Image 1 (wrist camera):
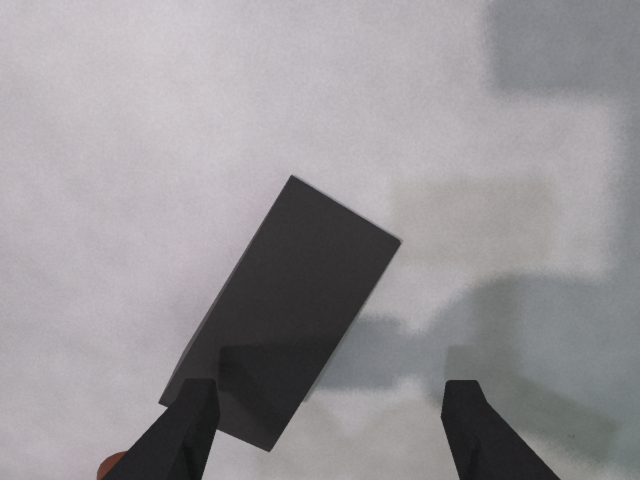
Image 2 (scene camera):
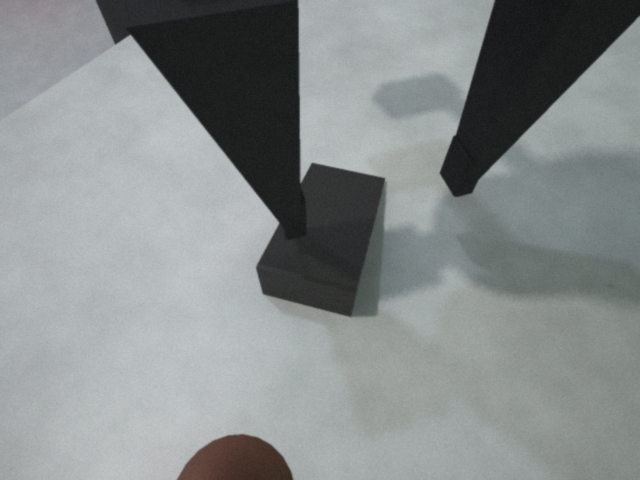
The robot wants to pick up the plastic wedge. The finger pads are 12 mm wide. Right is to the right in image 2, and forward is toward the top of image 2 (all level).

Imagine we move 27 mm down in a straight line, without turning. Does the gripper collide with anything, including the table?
Yes
